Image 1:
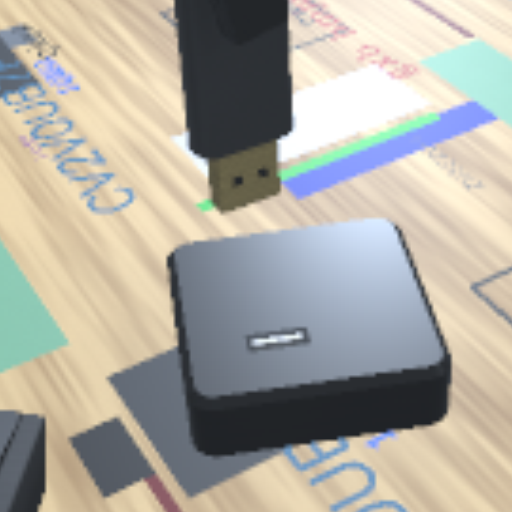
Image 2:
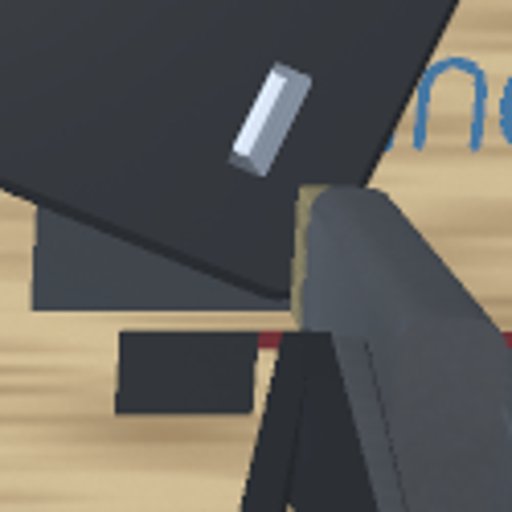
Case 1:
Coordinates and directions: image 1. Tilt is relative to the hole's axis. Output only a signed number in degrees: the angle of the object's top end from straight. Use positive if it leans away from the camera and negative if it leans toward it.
6
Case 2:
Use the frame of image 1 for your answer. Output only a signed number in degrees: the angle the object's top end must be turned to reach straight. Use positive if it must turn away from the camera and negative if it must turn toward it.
-6
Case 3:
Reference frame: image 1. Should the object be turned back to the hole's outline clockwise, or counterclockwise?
clockwise
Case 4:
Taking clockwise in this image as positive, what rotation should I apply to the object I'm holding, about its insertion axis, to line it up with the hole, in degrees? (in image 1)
+22°
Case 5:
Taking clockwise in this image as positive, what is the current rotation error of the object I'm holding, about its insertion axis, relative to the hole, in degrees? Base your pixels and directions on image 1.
-22°
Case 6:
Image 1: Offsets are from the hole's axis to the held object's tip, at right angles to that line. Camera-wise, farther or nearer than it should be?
Farther
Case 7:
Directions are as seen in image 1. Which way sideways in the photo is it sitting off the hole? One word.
left
